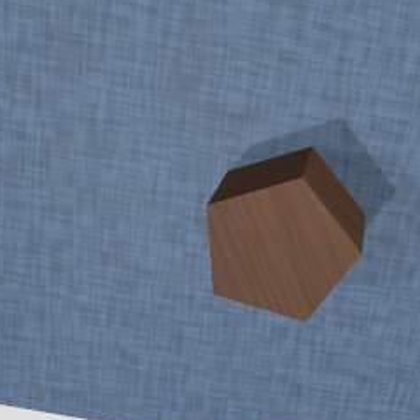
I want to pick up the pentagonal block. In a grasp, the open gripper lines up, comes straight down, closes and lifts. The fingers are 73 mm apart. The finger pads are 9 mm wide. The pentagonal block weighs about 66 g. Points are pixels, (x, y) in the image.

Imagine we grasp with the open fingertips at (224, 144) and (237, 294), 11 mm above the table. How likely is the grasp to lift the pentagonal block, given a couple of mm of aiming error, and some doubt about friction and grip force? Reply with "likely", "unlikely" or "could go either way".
likely
